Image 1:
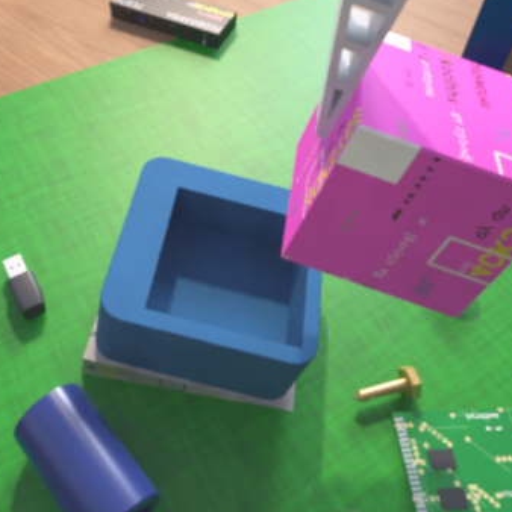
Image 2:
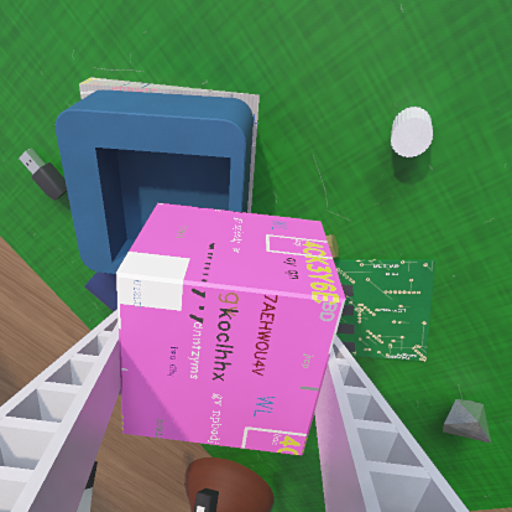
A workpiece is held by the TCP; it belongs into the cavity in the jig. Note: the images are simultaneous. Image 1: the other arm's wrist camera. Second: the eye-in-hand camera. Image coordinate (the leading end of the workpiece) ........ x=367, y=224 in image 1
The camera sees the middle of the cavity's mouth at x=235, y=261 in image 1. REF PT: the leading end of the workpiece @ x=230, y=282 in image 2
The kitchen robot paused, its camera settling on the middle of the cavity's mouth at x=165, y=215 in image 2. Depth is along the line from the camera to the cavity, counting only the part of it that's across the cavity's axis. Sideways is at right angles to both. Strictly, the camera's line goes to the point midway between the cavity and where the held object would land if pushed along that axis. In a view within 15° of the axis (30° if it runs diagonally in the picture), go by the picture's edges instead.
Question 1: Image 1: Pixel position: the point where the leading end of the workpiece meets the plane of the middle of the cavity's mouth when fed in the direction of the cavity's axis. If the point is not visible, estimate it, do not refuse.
x=324, y=289
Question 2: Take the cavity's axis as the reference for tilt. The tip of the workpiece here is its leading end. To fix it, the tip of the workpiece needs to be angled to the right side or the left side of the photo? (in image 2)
It needs to be angled to the right side.
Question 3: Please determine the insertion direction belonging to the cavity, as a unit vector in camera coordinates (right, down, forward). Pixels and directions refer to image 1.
[-0.19, 0.65, 0.74]
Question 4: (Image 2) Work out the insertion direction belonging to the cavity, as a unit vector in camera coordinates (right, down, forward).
[0.15, -0.61, 0.78]
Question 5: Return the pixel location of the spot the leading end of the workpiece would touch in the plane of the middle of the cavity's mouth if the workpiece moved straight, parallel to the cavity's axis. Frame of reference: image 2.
x=243, y=227
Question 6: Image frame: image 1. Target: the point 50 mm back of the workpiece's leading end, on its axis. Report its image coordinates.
x=440, y=118
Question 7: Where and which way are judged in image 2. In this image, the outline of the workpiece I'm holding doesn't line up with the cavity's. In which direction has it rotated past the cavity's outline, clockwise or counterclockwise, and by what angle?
Clockwise, 3°.
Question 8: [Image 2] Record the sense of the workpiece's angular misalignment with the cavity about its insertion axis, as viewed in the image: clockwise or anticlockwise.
clockwise
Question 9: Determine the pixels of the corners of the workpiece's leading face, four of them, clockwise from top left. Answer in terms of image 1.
x=298, y=147, x=436, y=196, x=451, y=316, x=282, y=257
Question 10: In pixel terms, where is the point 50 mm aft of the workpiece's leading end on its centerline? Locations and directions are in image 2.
x=221, y=360
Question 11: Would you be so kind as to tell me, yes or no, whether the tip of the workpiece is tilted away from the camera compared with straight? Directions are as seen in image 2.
Yes
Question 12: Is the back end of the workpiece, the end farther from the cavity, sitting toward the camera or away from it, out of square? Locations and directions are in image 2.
Toward the camera
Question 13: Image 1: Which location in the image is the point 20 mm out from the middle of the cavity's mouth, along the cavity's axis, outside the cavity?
x=246, y=234
